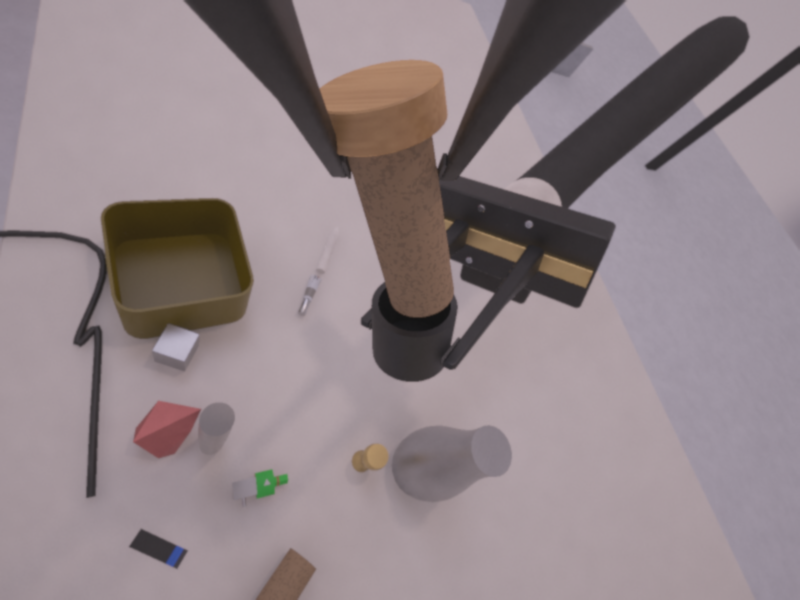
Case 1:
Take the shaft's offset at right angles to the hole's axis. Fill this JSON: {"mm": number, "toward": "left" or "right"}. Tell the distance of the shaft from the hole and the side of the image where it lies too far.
{"mm": 3, "toward": "right"}
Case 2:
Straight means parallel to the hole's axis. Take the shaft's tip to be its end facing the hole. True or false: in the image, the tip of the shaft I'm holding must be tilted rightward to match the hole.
False
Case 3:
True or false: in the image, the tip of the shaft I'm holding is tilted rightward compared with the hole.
True
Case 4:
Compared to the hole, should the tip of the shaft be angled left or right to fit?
Left.
